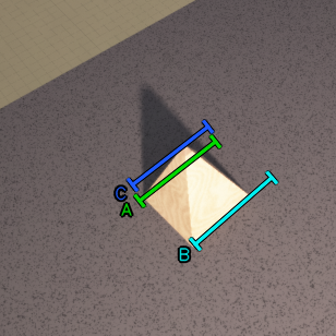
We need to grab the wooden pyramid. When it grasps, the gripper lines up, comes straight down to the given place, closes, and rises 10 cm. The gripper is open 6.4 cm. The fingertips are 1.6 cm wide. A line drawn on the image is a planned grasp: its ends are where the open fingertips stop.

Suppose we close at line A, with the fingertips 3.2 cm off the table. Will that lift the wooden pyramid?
Yes
